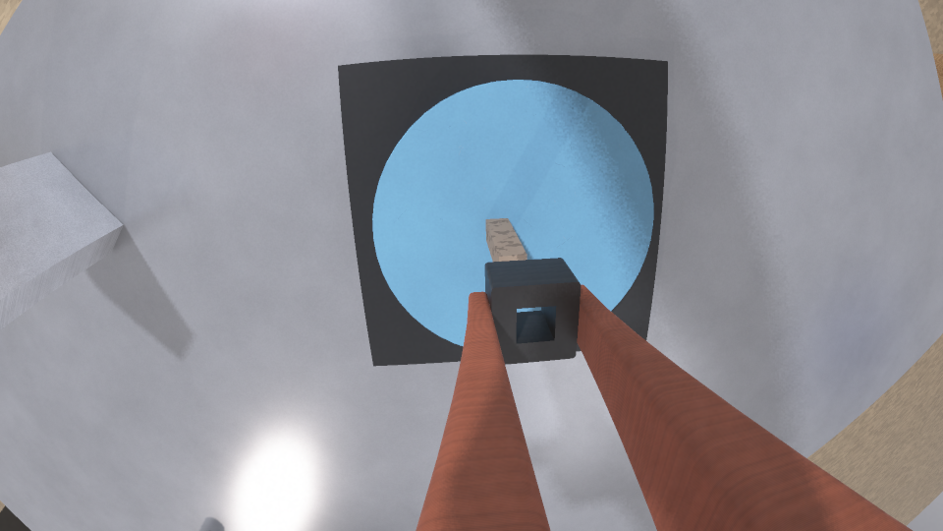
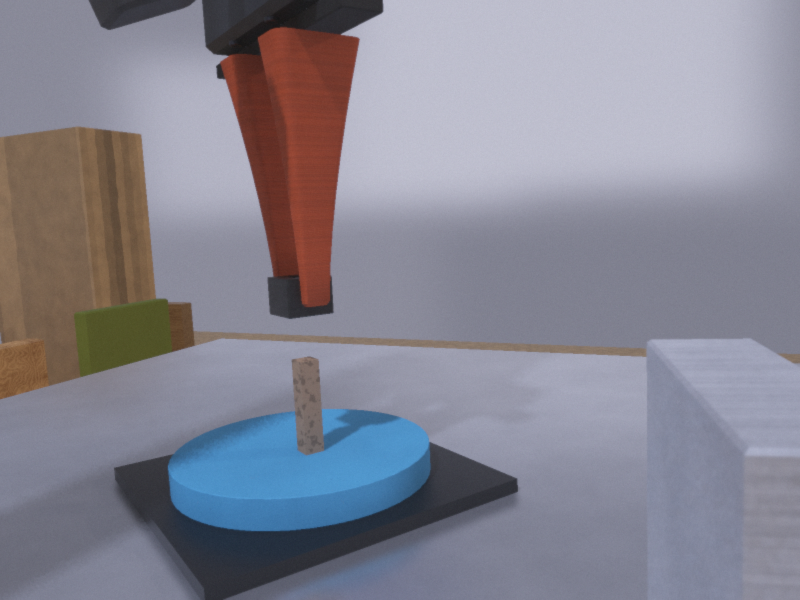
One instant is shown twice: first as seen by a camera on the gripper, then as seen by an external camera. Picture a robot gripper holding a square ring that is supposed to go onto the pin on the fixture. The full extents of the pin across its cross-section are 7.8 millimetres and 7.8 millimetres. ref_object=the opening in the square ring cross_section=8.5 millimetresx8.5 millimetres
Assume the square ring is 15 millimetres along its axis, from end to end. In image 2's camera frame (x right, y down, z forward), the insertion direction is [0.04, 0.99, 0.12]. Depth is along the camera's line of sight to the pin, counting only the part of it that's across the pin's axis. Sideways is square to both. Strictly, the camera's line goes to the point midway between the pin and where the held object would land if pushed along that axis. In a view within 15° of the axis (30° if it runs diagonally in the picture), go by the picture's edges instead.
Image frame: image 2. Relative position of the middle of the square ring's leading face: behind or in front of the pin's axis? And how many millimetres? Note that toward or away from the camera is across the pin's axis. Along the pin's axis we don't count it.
0 mm
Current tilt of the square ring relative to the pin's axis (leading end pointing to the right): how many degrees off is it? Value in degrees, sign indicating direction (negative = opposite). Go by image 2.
0
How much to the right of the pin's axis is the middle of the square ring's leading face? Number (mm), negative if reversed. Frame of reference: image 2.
0
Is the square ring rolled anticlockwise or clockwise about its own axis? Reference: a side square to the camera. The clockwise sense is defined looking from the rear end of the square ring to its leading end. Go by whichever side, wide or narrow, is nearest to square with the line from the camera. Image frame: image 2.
Anticlockwise
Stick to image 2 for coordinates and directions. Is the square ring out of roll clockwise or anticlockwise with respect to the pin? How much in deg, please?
0°
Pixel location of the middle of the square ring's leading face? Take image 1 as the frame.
(524, 296)
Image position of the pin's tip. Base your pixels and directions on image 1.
(513, 268)
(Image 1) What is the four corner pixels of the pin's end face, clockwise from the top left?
(498, 256), (527, 254), (527, 280), (499, 282)
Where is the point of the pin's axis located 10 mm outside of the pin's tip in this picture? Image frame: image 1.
(519, 283)
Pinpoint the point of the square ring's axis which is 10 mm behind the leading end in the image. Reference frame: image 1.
(532, 315)
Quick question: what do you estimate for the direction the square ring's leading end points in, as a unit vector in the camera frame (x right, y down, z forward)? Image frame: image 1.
[-0.07, -0.37, 0.93]
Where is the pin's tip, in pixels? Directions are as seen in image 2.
(305, 359)
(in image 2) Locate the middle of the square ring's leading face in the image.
(301, 313)
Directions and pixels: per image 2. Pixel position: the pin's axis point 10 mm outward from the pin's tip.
(303, 334)
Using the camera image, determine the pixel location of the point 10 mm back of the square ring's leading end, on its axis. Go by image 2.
(299, 288)
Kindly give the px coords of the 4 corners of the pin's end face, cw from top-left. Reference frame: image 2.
(291, 359), (309, 356), (318, 359), (300, 362)
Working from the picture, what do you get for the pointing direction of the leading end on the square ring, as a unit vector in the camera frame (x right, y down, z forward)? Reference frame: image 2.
[0.04, 0.99, 0.12]
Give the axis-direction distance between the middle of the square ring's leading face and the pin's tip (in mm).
18 mm
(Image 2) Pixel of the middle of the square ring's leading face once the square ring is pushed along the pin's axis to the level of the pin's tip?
(304, 359)
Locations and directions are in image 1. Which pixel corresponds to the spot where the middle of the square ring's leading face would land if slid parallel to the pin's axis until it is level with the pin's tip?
(513, 268)
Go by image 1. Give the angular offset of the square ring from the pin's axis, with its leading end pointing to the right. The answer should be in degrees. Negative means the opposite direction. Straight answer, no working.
0
